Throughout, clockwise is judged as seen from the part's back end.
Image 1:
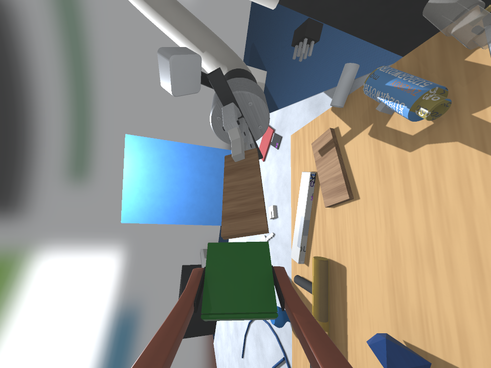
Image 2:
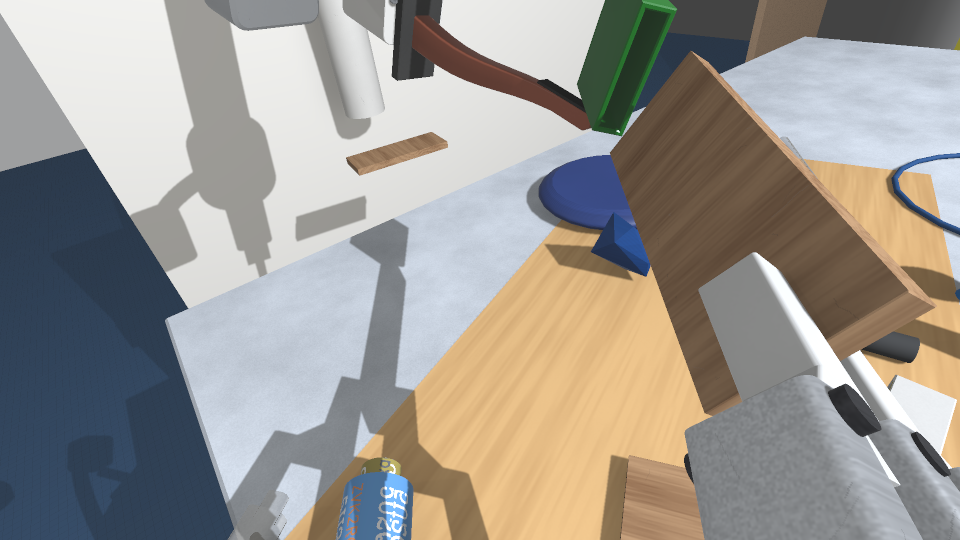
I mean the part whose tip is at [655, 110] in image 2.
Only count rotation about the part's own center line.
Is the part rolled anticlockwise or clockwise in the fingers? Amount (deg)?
anticlockwise, 8.2°
